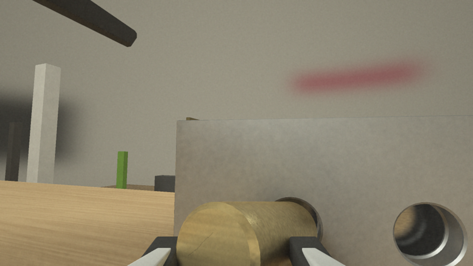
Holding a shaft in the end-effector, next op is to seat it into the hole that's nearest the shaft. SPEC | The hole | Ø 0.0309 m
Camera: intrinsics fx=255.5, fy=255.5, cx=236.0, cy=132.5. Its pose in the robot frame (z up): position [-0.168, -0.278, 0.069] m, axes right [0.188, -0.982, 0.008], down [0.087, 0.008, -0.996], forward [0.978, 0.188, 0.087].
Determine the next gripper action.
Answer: Swing the shaft's tail end 18° to the right and 10° away from the viewer, pivoting on its leading end. Move the shaft 1 mm to the right. Then push it straight in.
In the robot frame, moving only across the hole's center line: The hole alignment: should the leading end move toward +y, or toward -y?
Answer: -y
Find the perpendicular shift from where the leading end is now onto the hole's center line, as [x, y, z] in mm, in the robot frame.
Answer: [0.0, -1.1, 0.2]
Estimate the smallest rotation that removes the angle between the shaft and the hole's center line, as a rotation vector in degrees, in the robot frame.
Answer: [0, -9, 19]
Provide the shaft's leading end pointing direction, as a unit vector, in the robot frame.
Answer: [0.94, -0.32, -0.15]
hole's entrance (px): (291,227)
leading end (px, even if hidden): (289,230)
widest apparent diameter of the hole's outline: 60 px
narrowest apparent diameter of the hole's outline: 56 px
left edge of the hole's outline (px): (263,227)
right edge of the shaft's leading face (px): (313,231)
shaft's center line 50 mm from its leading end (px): (246,243)
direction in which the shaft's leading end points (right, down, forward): [0.49, 0.23, 0.84]
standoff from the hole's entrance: 5 mm
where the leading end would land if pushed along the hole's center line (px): (289,228)
